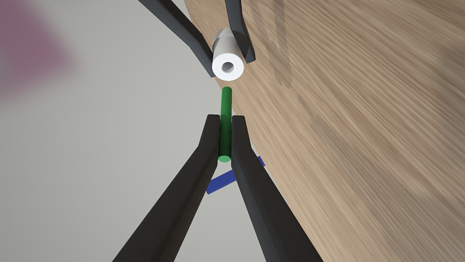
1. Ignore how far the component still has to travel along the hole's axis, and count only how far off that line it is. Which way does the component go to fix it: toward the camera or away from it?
Toward the camera, 3.2 mm.

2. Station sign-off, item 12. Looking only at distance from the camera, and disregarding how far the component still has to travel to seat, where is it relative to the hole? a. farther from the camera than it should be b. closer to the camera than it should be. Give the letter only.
a

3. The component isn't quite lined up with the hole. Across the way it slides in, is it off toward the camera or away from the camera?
away

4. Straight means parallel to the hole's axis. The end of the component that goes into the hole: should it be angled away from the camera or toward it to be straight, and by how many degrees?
Away from the camera, 2.1°

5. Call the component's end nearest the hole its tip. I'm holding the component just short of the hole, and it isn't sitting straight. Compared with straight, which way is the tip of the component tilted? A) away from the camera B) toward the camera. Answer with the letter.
B
